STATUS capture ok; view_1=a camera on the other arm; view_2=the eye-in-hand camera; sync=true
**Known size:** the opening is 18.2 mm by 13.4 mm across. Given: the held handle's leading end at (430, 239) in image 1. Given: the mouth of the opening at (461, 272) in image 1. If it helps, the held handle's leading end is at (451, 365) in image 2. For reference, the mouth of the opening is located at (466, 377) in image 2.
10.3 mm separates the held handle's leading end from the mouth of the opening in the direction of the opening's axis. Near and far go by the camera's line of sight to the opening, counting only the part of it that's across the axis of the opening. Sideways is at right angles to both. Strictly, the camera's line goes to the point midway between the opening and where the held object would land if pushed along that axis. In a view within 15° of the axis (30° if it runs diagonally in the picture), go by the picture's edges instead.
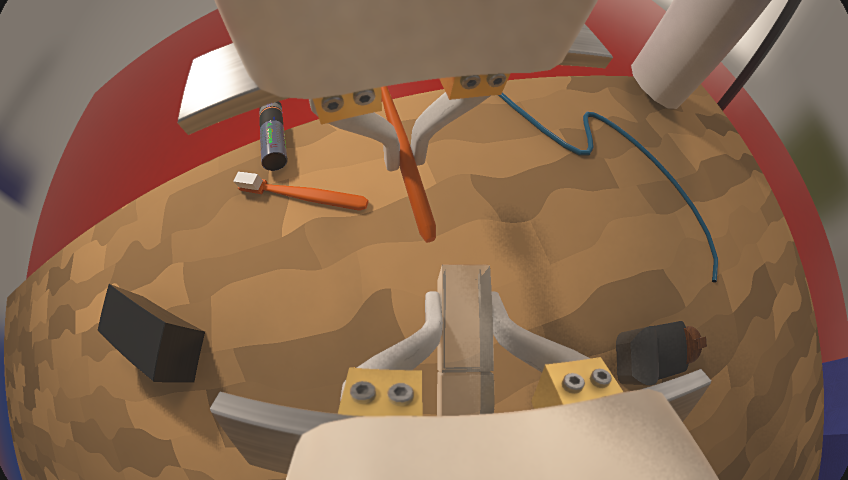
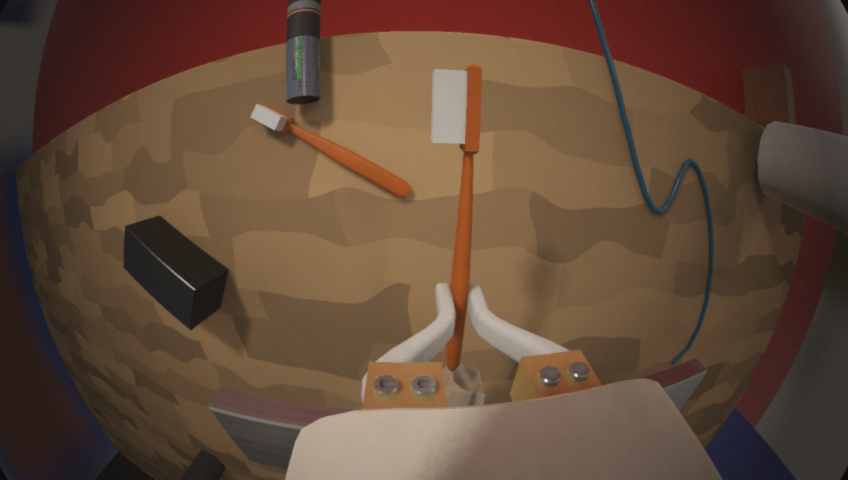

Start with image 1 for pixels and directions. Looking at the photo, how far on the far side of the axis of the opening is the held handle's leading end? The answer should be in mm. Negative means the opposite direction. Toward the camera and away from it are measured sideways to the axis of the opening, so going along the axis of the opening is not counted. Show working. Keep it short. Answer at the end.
Image 1: leading end at (430, 239), opening at (461, 272)
Image 2: leading end at (451, 365), opening at (466, 377)
Let g be the gap along the axis, d the offset away from image 1's camera, and s the offset to the right in image 1
s ≈ -11.1 mm
In image 1 it looks 12.2 mm out along the axis: 0.96 g - 0.27 d - 0.01 s = 12.2
In image 2 it looks 1.8 mm out along the axis: 0.81 g + 0.55 d + 0.19 s = 1.8
Solving: g = 10.3 mm, d = -8.1 mm
Answer: -8.1

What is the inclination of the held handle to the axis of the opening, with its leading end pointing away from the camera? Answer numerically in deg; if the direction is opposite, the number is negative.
9

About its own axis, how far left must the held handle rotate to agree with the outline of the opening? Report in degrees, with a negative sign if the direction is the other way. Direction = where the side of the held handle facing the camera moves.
3

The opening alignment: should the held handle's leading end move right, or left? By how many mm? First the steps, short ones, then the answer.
Leading end at (430, 239), opening at (461, 272)
Gap along the axis ≈ 10.3 mm
Pushed straight in, it lands at (430, 267)
Its miss has a component of 30.8 px left
Scale that way ≈ 2.77 px/mm
Offset = 30.8 / 2.77 = 11.1 mm
Answer: 11.1 mm right

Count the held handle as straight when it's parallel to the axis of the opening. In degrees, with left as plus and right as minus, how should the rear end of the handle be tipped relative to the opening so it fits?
-16°

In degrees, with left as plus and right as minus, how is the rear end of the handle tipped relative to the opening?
+16°

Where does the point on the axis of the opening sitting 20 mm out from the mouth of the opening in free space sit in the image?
(459, 224)

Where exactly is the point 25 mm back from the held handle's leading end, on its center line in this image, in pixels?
(412, 179)

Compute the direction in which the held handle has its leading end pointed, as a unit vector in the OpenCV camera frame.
[0.28, 0.93, -0.24]

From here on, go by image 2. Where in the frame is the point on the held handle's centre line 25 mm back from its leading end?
(456, 320)

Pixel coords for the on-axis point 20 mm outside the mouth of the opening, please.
(483, 345)

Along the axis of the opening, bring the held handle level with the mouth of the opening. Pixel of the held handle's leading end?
(443, 382)

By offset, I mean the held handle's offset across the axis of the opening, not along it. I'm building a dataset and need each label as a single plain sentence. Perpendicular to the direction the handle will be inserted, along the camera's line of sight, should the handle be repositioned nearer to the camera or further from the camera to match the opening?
It should be repositioned further from the camera.

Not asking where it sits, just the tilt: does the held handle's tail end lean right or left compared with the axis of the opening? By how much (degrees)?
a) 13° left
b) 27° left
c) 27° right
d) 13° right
a

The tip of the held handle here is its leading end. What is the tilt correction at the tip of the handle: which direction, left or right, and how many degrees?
Left, 13°

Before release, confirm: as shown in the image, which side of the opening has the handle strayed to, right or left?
Left

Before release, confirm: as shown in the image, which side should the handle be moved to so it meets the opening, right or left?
Right
